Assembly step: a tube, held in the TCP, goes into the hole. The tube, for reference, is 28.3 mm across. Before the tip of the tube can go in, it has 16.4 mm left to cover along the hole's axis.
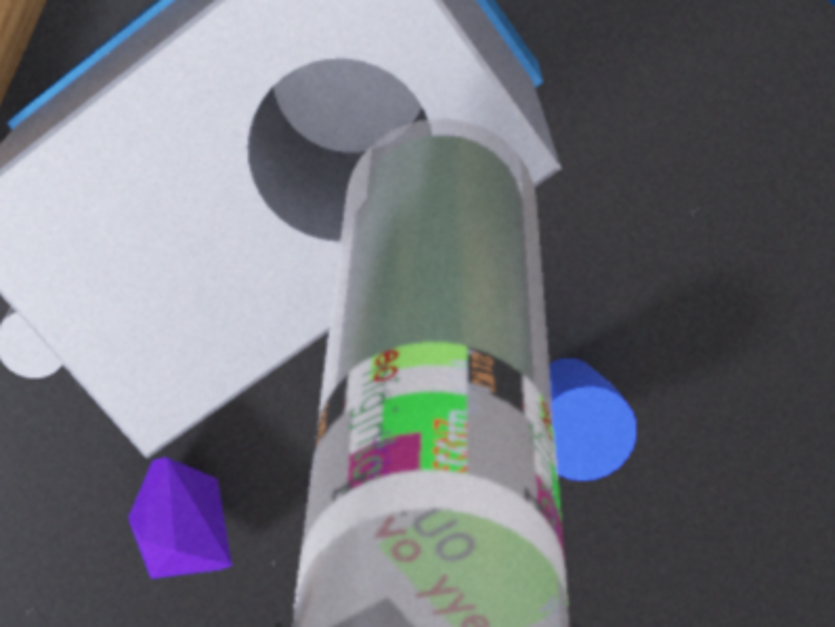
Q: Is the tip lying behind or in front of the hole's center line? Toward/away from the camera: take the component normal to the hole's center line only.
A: Behind
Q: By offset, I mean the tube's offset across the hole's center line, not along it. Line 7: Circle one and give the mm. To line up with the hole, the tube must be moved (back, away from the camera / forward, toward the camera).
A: Forward, toward the camera, 3 mm
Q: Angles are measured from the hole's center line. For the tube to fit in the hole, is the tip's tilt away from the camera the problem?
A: No
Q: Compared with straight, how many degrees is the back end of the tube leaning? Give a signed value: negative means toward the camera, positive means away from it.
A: +11°
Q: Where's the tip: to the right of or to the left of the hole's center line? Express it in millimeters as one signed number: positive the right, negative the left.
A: +16
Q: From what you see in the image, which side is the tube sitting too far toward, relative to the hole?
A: The right
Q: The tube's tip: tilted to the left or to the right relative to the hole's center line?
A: Right
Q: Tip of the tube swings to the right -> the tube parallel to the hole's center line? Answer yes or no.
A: No
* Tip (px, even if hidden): [441, 203]
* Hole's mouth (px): [340, 152]
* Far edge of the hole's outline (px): [339, 242]
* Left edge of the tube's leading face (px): [356, 200]
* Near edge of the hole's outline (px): [341, 58]
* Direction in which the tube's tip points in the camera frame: [0.04, -0.59, 0.80]
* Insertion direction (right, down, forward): [0.01, -0.43, 0.90]
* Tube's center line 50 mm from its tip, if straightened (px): [450, 323]
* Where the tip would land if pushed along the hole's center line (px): [438, 173]
